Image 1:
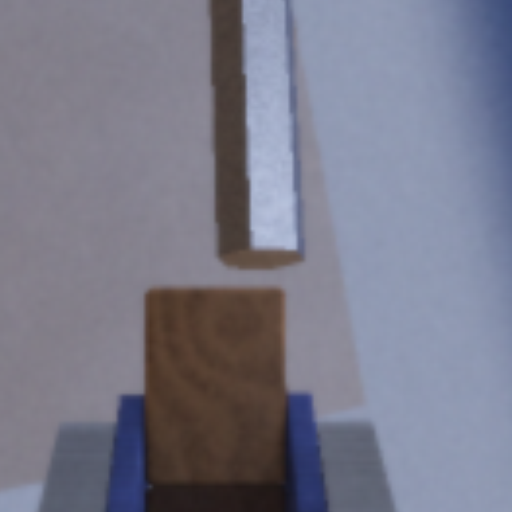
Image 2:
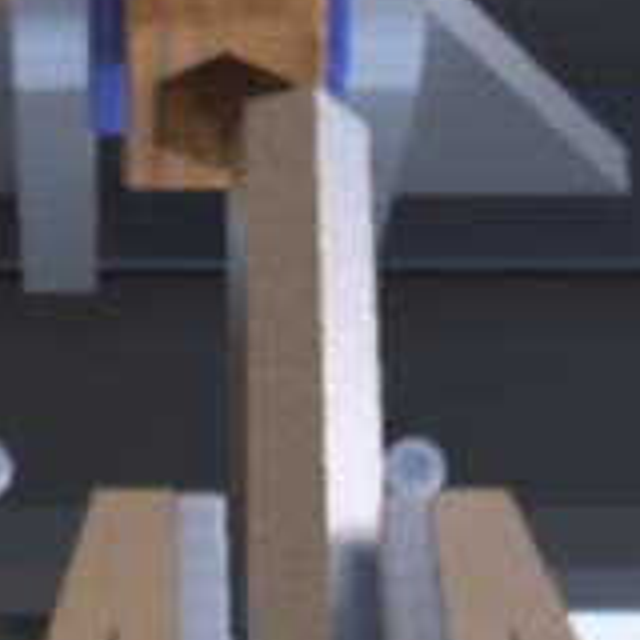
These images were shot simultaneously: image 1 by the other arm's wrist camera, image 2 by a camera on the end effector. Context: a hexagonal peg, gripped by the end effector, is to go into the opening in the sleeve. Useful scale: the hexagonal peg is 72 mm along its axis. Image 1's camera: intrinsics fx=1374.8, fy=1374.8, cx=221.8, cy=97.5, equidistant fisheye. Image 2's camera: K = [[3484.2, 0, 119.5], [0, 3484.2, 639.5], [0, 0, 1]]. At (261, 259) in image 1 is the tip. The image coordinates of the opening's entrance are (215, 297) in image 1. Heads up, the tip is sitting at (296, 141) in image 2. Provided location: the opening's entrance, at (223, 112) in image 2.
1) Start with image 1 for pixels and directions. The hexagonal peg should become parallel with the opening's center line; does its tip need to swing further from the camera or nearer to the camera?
Further
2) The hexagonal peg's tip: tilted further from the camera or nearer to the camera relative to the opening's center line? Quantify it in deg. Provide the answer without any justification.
5° nearer
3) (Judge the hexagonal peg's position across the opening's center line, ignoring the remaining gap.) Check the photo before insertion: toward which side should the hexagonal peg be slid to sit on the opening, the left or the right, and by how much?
The left, 4.0 mm
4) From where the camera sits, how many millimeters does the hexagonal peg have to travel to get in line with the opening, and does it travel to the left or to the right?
4.0 mm, to the left
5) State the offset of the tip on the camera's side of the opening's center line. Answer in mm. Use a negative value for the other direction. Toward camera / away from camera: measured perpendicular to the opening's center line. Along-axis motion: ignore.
-1.2
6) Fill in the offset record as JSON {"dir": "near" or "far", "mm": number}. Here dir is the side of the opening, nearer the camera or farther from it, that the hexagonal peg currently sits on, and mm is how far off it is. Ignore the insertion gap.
{"dir": "far", "mm": 1.2}
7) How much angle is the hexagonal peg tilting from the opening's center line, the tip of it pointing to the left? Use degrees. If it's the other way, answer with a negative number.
-1
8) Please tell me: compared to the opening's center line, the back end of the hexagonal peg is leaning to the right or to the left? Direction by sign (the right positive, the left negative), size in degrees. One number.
-1
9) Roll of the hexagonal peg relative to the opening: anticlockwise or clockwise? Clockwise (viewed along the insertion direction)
Clockwise
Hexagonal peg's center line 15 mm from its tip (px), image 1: (255, 98)
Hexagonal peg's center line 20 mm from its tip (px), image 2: (302, 381)
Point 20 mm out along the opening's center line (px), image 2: (230, 368)
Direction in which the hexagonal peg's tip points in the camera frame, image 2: [0.02, -0.73, 0.69]
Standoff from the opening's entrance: 3.5 mm
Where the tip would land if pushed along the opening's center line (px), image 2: (294, 98)
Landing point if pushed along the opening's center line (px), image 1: (261, 299)
